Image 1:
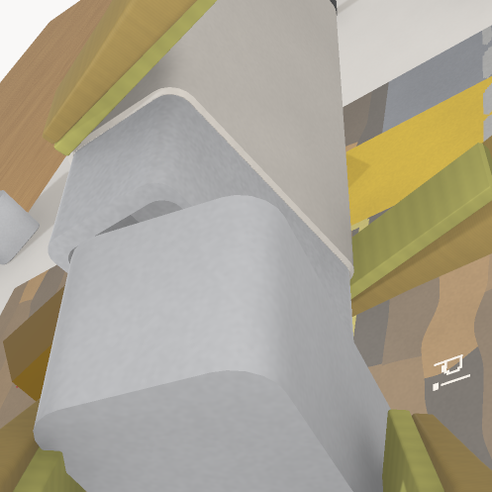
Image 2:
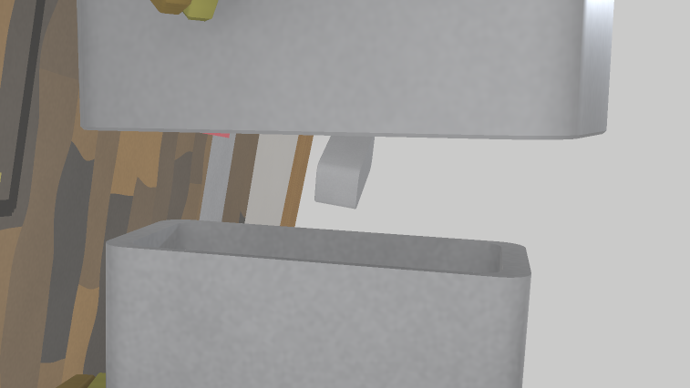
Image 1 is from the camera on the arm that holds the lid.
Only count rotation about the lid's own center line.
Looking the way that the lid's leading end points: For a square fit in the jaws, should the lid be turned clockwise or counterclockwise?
Clockwise

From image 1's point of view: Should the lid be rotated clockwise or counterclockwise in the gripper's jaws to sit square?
Clockwise

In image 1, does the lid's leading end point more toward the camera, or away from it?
Away
